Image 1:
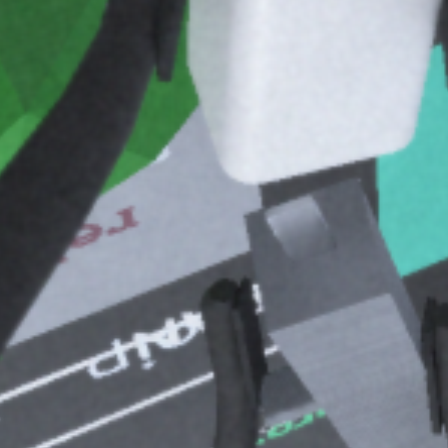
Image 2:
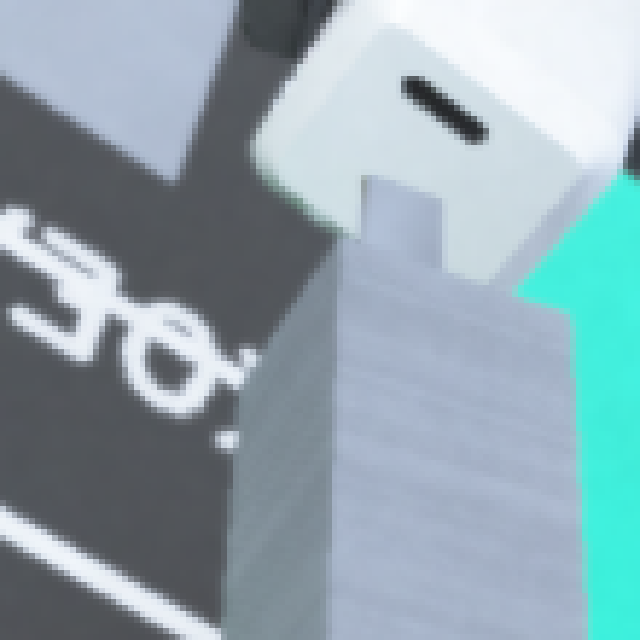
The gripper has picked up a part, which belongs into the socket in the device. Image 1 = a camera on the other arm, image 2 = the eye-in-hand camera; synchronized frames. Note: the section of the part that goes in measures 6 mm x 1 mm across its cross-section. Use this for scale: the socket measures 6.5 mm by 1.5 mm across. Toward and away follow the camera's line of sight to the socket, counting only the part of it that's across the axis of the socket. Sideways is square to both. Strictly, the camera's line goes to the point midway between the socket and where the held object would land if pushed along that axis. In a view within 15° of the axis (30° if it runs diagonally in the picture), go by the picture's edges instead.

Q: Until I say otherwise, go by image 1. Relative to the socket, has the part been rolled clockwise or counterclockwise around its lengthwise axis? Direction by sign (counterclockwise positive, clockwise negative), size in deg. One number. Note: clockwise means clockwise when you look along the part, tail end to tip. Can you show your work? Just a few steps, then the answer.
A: Across its tip, its midline runs from [264, 214] to [313, 198]
Matched to the socket, that would run from [264, 217] to [312, 195]
So it's rolled about 6° counterclockwise
=> +6
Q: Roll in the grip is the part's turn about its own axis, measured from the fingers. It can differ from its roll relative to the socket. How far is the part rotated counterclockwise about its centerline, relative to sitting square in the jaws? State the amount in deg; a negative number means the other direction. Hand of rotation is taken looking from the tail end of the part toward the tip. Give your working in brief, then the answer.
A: Across its tip, its midline runs from [264, 214] to [313, 198]
Square in the fingers, that would run from [264, 204] to [313, 208]
So it's rolled about 24° clockwise
=> -24
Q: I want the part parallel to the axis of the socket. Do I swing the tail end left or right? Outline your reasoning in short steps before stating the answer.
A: Tip at [288, 206]
50 mm back along its center line: [366, 348]
If it were straight, that would be at [263, 428]
The difference has a component of 96.0 px right
At about 7.11 px/mm, that's 96.0 / 7.11 = 13.5 mm
Its tail end leans asin(13.5 / 50) = 16° that way, so its tip points left
=> Left
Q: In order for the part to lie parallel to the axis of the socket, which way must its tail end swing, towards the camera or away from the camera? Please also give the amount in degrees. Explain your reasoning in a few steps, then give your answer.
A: Tip at [288, 206]
50 mm back along its center line: [366, 348]
If it were straight, that would be at [263, 428]
The difference has a component of 80.3 px away from the camera
At about 7.04 px/mm, that's 80.3 / 7.04 = 11.4 mm
Its tail end leans asin(11.4 / 50) = 13° that way, so its tip points towards the camera
=> Towards, 13°
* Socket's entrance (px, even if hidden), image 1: [296, 141]
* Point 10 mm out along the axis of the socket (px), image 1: [289, 198]
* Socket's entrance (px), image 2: [444, 110]
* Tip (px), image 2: [403, 190]
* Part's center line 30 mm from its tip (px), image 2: [399, 569]
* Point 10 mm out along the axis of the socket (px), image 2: [409, 178]
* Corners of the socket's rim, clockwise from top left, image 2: [412, 74], [487, 130], [475, 145], [400, 89]
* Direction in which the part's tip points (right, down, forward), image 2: [0.01, -0.77, 0.64]
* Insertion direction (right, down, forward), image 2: [0.24, -0.55, 0.80]
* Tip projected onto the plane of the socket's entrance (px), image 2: [443, 111]
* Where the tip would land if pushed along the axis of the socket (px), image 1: [296, 140]
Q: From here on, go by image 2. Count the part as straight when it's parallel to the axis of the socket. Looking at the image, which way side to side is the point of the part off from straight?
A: Left
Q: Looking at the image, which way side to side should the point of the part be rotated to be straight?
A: Right
